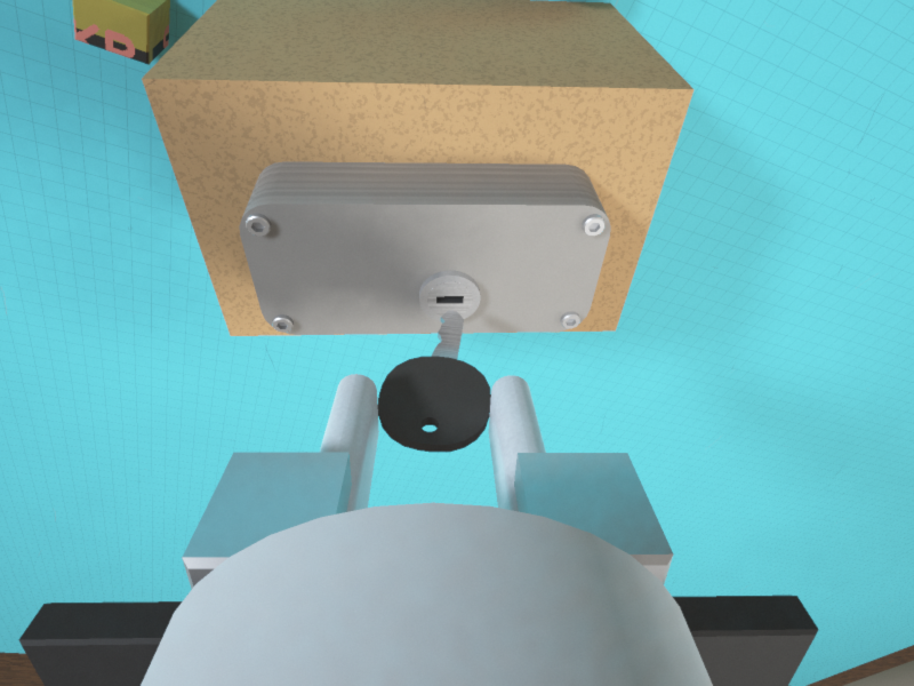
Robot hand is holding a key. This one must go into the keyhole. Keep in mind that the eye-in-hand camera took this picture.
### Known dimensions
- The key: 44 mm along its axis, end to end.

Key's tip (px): (452, 313)
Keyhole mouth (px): (449, 299)
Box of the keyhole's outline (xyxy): [436, 296, 463, 303]
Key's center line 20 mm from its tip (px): (442, 366)
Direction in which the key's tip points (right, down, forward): [0.12, -0.70, 0.70]
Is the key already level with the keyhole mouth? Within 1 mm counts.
No
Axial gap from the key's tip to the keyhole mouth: 6.3 mm
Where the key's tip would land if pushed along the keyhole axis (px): (451, 298)
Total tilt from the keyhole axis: 11 degrees
